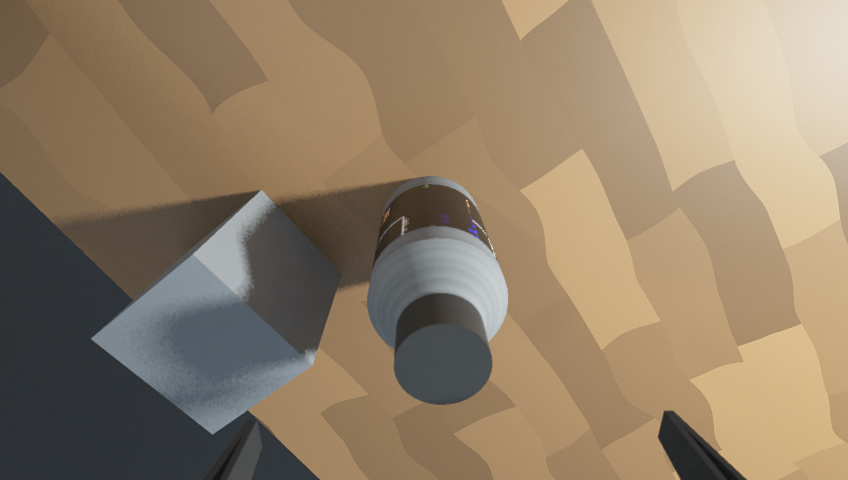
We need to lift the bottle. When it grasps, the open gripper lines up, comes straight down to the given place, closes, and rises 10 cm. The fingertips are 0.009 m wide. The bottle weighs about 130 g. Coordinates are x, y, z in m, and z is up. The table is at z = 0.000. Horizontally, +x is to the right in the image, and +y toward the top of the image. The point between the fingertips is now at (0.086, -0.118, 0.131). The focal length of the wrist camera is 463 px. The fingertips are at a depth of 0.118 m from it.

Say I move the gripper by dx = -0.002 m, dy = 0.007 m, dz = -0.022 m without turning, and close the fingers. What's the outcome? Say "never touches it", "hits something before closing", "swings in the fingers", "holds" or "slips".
holds
